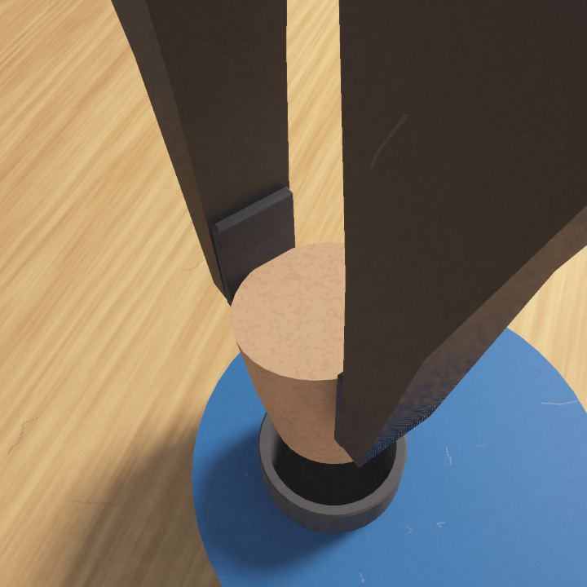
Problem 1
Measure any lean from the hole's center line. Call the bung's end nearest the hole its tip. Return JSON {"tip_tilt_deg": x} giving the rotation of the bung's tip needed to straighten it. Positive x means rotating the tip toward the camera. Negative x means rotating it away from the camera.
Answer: {"tip_tilt_deg": -8}

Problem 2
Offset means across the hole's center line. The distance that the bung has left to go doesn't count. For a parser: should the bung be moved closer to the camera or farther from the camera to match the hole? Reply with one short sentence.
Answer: It should be moved farther from the camera.

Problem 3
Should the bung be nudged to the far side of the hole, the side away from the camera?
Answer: Yes

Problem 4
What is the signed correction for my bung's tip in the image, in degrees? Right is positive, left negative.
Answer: -6°
